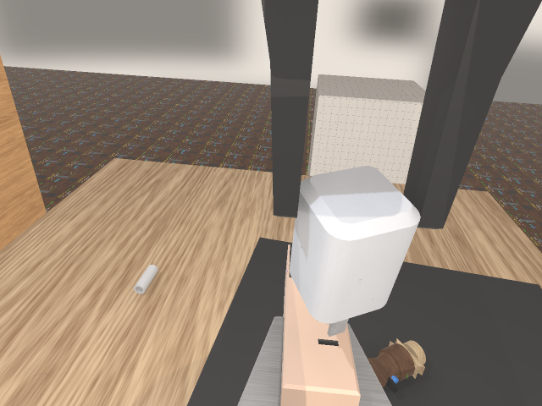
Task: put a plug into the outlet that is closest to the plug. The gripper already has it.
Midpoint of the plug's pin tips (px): (327, 318)
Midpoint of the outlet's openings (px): (326, 330)
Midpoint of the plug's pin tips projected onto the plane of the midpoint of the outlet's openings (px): (325, 334)
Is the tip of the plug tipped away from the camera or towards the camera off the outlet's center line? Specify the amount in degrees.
16° away
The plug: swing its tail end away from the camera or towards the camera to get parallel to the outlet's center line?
Away
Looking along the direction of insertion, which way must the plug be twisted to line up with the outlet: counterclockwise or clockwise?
clockwise
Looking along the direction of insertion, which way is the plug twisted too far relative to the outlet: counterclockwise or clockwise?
counterclockwise
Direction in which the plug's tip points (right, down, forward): [-0.04, 0.77, 0.63]
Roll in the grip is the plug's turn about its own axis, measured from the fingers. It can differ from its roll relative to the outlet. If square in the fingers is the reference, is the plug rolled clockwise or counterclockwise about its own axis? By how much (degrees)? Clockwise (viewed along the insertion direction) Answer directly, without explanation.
24° counterclockwise
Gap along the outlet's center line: 0.76 cm
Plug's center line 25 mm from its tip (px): (338, 275)
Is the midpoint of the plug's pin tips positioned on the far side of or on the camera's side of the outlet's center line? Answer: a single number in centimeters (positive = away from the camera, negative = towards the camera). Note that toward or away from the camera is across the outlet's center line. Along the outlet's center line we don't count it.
-0.23
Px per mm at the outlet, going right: 2.6
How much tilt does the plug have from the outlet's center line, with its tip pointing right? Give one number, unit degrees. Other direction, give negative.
-3
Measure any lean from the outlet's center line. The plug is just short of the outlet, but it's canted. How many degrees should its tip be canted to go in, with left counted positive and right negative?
-3°
